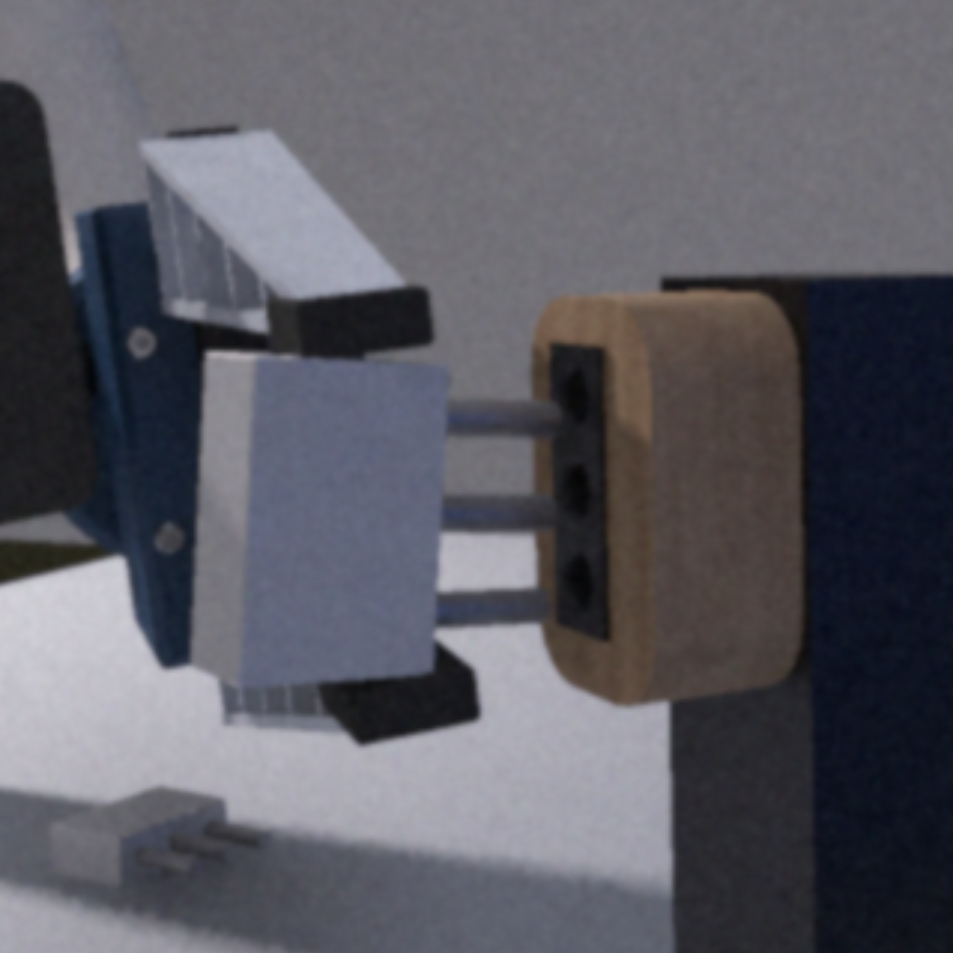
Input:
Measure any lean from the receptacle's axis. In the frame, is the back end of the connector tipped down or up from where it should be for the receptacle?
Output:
up

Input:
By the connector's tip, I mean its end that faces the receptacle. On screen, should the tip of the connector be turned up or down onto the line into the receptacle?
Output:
up

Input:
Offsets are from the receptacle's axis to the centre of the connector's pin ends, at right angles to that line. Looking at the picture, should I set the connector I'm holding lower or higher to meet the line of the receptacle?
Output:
higher

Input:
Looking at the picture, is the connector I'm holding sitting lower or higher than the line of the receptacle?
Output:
lower

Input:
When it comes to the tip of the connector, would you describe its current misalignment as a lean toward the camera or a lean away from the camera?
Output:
Away

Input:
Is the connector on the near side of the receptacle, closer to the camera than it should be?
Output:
No
